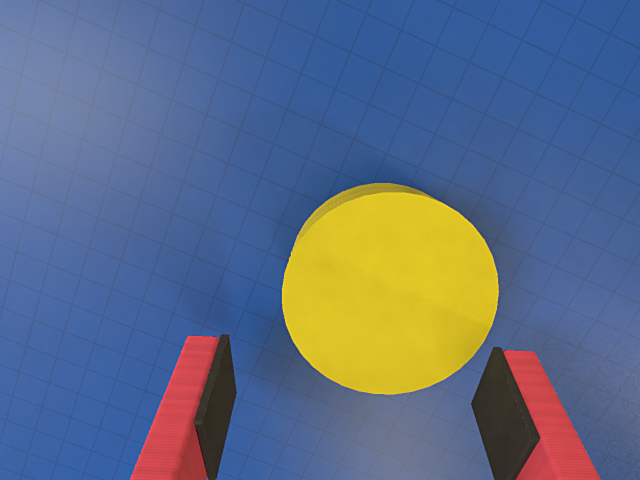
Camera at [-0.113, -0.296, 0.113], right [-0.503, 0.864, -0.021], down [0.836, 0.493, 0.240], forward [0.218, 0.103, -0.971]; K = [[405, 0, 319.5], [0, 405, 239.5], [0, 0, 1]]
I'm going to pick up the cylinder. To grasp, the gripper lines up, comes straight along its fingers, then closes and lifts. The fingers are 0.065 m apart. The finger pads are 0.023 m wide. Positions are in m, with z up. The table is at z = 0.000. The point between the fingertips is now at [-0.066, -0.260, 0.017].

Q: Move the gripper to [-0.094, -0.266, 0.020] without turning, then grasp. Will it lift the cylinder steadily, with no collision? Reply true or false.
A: true

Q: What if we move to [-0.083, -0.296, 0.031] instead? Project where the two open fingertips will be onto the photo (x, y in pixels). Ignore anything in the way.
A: [105, 257] and [411, 270]

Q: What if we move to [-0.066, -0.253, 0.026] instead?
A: [251, 396] and [517, 408]

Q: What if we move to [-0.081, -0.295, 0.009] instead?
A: [149, 241] and [394, 252]
